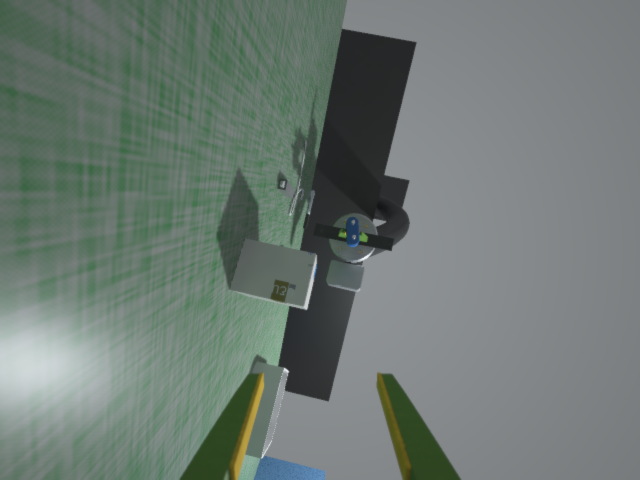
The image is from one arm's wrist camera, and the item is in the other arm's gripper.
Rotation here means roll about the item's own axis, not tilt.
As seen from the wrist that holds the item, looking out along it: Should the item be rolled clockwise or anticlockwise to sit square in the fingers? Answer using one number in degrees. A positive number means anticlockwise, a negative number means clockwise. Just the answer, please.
15
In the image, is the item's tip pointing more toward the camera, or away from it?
toward
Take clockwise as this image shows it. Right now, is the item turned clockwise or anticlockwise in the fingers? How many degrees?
anticlockwise, 15 degrees
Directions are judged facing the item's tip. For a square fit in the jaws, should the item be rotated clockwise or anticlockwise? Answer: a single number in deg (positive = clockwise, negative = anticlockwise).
15
